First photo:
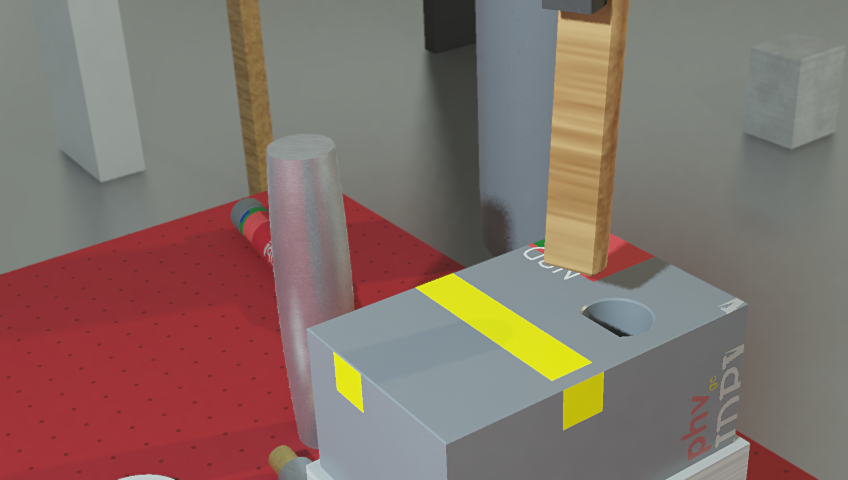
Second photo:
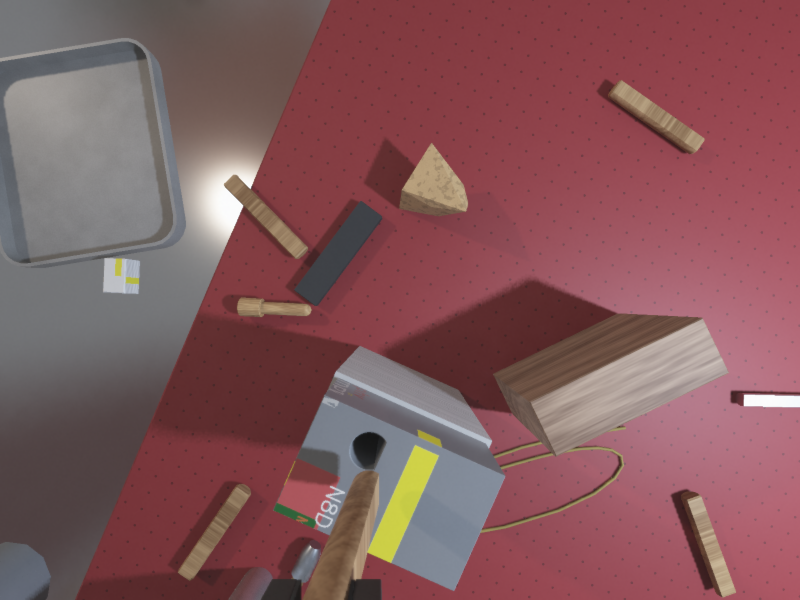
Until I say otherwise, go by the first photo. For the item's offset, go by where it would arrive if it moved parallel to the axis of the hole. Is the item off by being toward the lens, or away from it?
Away from the lens, 2.7 mm.
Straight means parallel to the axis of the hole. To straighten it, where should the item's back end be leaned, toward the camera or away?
It should be leaned toward the camera.
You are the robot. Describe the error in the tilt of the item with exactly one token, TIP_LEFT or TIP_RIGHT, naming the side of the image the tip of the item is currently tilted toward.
TIP_LEFT
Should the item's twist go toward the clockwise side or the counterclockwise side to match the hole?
clockwise
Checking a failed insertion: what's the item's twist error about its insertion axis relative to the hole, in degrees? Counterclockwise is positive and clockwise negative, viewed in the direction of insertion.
24.1°
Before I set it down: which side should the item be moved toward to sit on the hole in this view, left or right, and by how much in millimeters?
Right, 8.8 millimeters
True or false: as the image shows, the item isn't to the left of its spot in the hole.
False
